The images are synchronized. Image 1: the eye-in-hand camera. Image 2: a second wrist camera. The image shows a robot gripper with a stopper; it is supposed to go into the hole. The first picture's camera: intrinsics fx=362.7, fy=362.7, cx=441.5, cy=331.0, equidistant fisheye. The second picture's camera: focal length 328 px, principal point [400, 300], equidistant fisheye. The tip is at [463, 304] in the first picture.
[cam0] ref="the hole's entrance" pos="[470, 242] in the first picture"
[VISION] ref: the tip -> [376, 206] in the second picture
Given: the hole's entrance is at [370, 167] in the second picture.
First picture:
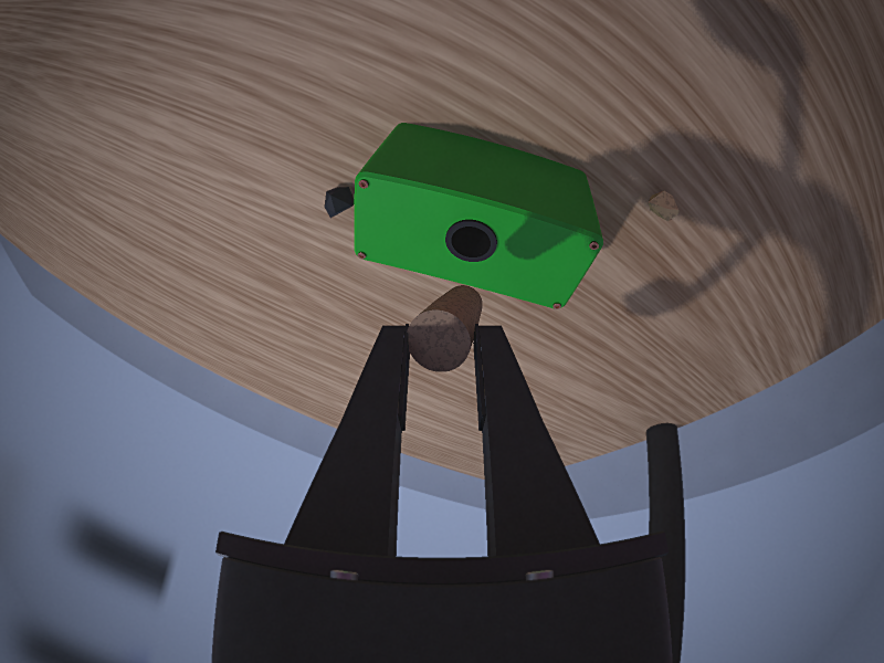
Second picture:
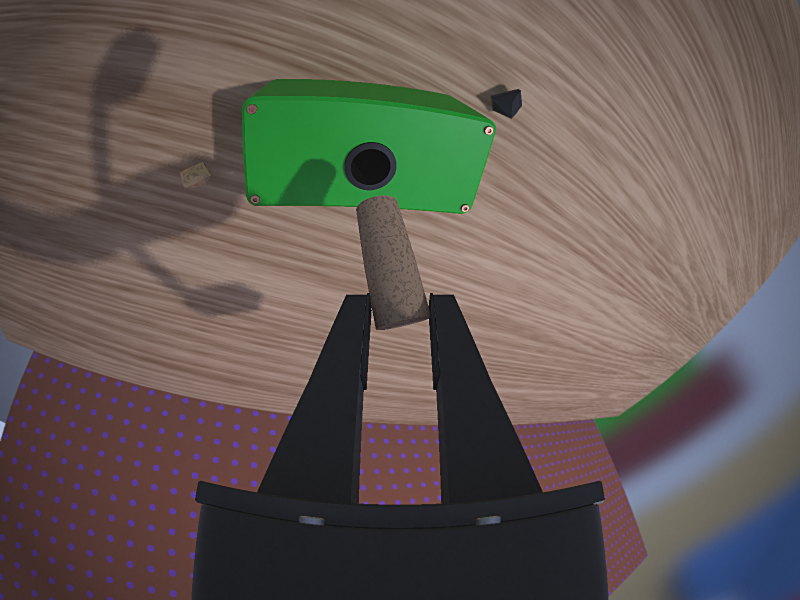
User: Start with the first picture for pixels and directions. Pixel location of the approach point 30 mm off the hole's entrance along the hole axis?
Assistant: [462, 285]
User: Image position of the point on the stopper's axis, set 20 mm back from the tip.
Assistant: [454, 317]
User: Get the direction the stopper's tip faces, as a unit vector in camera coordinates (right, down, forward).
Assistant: [0.22, -0.32, 0.92]
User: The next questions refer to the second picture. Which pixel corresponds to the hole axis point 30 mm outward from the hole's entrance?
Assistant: [378, 194]
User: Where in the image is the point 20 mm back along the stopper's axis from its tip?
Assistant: [387, 254]
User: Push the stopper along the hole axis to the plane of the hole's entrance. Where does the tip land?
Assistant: [366, 167]
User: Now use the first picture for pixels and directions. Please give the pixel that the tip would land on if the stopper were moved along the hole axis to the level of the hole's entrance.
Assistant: [474, 243]
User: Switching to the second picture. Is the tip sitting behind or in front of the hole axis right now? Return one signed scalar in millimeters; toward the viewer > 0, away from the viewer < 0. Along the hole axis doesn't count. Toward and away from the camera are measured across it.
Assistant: 1
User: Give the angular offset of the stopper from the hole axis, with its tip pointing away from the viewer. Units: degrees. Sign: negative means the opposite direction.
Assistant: -33
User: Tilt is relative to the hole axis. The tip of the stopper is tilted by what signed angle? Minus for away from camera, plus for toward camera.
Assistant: +33°
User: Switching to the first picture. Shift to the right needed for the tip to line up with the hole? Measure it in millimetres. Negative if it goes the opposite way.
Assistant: -2
